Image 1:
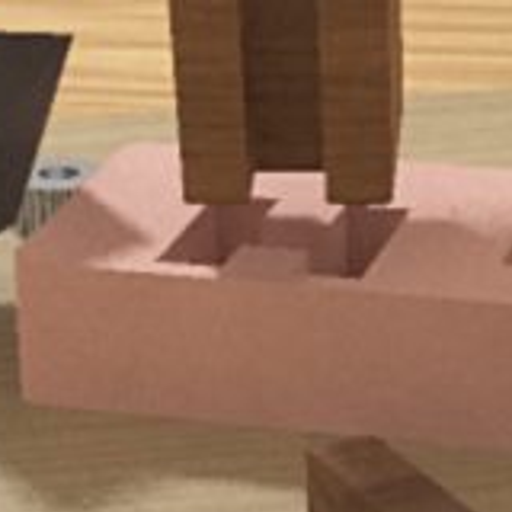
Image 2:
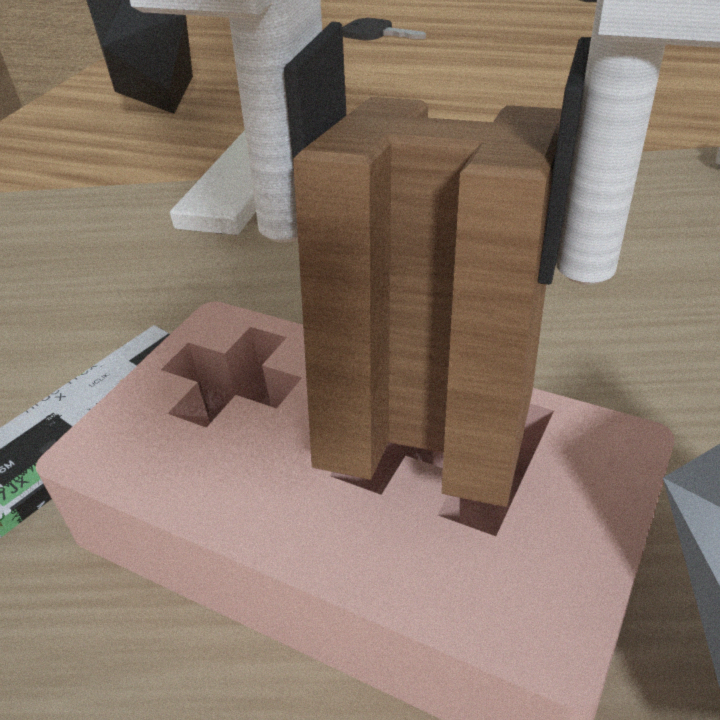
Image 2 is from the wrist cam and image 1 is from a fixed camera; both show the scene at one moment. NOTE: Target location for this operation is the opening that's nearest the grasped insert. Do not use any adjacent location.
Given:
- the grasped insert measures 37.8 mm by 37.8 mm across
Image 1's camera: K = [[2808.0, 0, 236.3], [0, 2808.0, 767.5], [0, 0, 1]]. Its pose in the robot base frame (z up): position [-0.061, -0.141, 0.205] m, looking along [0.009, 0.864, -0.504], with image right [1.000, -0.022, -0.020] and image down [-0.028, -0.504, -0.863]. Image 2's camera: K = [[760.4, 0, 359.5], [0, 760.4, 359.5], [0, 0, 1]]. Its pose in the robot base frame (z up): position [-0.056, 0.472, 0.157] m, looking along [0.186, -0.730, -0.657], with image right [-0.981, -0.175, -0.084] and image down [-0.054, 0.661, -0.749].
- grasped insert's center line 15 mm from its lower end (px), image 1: (292, 82)
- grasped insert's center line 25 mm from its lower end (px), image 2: (433, 327)
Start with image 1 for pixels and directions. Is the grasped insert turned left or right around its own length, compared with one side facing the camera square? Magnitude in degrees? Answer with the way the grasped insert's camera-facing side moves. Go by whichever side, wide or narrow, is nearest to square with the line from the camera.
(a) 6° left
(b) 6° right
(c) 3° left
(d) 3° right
a
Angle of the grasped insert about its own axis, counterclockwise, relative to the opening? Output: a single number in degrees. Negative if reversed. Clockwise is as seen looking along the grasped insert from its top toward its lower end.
11
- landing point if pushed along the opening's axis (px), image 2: (430, 469)
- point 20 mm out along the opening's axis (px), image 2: (443, 377)
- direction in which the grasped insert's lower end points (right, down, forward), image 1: [0.06, 0.76, 0.65]
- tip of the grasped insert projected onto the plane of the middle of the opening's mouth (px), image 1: (296, 219)
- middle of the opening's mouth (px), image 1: (285, 234)
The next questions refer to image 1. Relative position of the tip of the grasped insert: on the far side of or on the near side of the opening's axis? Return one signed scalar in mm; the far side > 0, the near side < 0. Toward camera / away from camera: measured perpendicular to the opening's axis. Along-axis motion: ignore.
8
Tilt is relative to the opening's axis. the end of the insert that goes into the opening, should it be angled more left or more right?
left
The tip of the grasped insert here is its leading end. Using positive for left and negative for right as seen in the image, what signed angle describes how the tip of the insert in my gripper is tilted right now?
-2°
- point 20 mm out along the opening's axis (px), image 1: (284, 128)
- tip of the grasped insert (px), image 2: (428, 432)
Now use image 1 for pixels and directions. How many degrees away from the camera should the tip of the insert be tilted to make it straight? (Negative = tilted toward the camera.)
-10°
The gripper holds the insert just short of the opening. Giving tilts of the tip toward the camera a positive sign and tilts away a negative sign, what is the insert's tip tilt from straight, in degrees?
-10°
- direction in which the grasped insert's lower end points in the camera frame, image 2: [0.01, 0.85, 0.53]
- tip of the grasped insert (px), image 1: (296, 157)
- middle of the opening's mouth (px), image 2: (444, 442)
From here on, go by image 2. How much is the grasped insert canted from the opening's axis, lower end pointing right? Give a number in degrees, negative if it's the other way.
-3
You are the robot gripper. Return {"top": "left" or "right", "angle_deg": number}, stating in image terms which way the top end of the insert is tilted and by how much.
{"top": "right", "angle_deg": 3}
